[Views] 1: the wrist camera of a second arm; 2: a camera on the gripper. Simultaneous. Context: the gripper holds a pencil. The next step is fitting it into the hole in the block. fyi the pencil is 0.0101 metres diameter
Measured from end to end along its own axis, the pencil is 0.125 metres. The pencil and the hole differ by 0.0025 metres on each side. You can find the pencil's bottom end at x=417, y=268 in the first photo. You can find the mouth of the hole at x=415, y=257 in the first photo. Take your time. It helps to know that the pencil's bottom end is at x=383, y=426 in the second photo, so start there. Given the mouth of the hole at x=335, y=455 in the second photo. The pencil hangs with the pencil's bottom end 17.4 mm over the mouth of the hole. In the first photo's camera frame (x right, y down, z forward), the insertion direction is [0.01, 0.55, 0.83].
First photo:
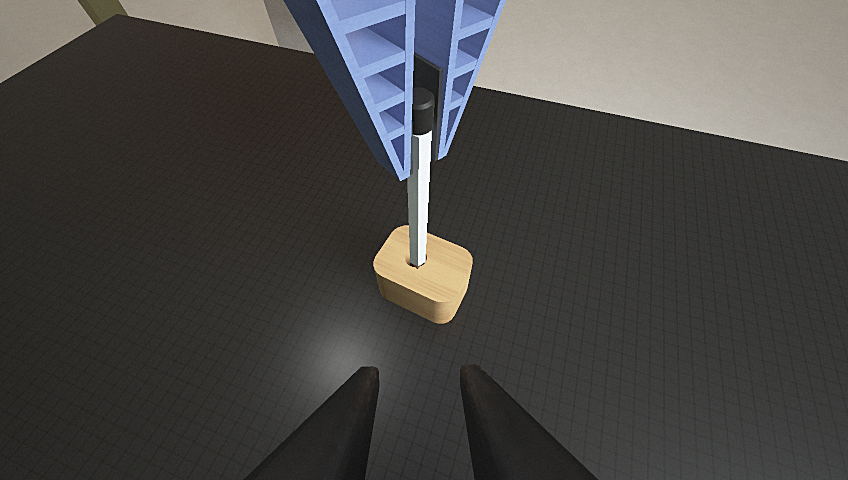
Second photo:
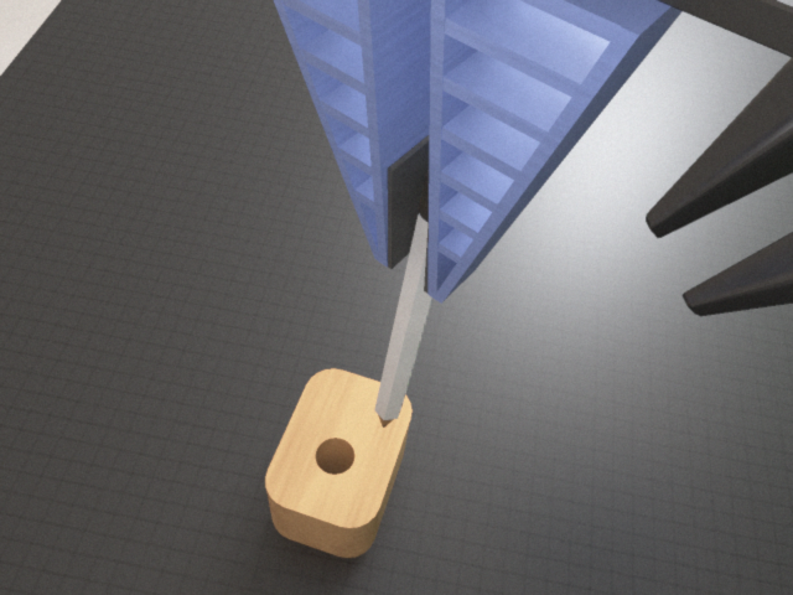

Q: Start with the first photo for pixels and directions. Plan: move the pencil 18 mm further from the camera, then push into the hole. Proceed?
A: Not yet. Swing the pencil's back end 4° further from the camera, pivoting on its lower end. Then make that move, and push it straight in.
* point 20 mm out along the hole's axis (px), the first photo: x=415, y=241
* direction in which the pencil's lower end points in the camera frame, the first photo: [-0.02, 0.50, 0.87]
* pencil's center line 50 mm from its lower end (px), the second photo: x=402, y=352
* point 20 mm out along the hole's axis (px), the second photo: x=335, y=433
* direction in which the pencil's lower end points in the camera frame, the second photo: [-0.14, 0.60, 0.79]
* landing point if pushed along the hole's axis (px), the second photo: x=381, y=446
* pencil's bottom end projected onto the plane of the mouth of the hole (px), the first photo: x=418, y=281
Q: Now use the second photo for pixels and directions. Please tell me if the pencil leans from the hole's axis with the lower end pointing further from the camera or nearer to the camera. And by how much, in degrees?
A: nearer, 2°
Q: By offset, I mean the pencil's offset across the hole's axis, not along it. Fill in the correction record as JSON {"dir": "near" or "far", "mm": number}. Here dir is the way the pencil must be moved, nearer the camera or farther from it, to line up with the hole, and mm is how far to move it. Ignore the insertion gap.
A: {"dir": "near", "mm": 5}
